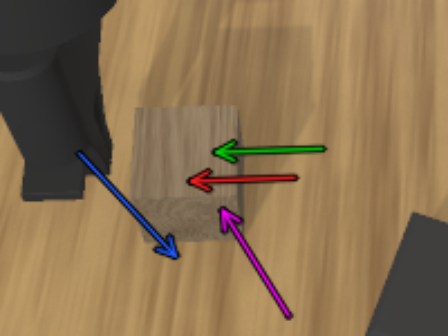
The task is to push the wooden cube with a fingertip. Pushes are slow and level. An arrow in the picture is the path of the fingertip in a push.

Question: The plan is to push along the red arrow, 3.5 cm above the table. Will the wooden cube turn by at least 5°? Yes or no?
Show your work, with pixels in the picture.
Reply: The push goes from (295, 177) to (191, 181).
In the picture, it goes mostly left.
The center of mass is at (190, 174). Projected to the push's height, it's at (187, 160).
The push's line passes below the center of mass.
Pushing left, below the center of mass, turns it clockwise.
Answer: Yes
